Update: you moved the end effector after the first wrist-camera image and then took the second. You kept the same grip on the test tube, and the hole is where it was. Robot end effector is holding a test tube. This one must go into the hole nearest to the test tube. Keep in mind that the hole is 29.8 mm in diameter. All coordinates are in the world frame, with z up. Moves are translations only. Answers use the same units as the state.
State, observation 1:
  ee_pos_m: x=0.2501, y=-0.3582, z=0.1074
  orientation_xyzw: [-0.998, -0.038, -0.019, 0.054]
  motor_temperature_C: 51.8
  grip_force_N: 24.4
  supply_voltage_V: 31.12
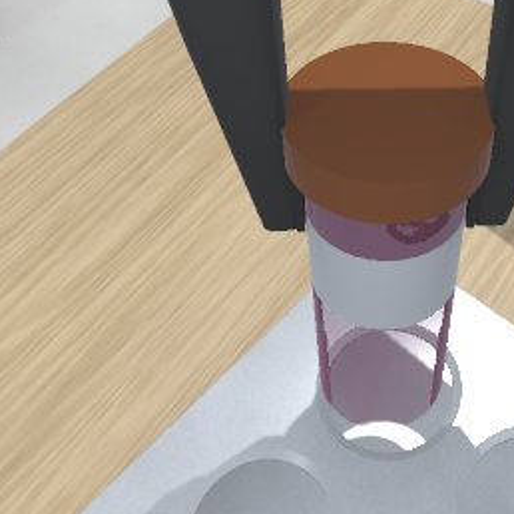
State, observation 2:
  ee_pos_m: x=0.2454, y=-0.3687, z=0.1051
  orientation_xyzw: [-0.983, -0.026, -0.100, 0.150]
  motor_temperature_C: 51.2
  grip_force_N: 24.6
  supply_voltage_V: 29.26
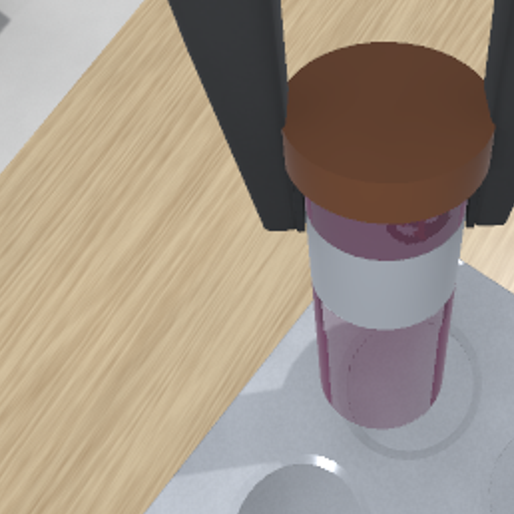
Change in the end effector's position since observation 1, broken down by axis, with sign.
x=-0.0047, y=-0.0105, z=-0.0023
